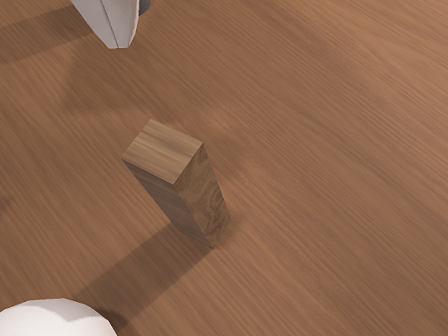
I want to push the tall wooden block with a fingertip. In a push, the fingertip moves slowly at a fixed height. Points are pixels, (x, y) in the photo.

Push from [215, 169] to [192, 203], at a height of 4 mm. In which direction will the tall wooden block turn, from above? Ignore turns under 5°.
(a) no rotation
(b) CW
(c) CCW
c

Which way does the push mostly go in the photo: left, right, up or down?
down
